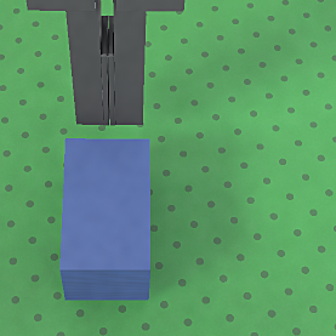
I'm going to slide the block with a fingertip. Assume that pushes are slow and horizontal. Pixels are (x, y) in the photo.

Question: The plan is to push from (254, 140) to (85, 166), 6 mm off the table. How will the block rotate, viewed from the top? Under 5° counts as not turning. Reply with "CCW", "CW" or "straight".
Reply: CCW

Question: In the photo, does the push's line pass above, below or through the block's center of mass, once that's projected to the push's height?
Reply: Above it

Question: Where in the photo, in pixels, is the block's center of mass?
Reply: (107, 219)

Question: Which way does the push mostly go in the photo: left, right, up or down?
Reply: left
